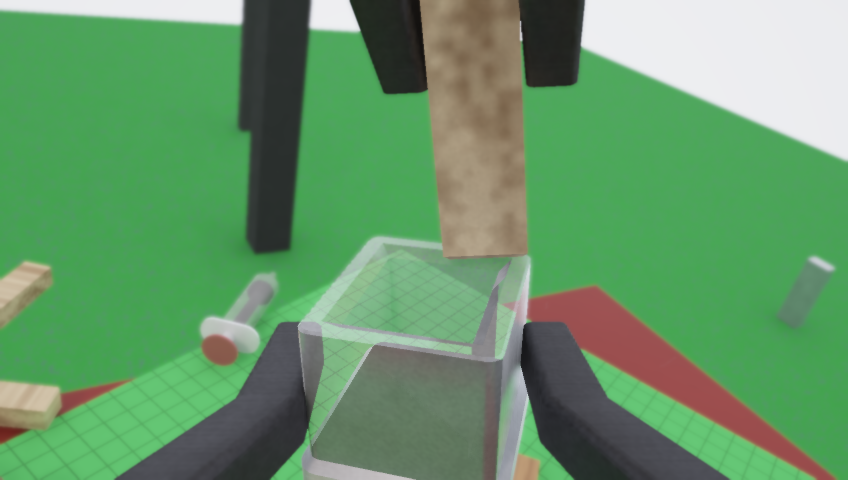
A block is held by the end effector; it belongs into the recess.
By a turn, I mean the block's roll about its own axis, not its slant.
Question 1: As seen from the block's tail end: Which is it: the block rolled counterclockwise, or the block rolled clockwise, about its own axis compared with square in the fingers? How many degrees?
9 degrees counterclockwise
